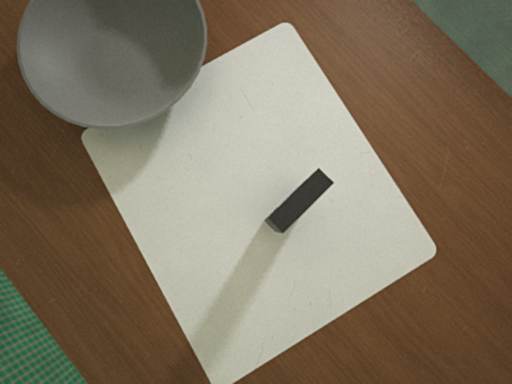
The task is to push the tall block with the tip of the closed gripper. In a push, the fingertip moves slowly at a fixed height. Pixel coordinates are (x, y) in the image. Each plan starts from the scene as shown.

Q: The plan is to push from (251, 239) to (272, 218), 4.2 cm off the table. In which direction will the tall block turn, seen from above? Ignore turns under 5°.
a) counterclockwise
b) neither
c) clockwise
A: b

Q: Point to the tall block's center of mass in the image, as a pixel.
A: (293, 204)

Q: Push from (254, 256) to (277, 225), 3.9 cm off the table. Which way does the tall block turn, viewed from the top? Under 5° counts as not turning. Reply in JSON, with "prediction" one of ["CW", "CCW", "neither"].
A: {"prediction": "neither"}
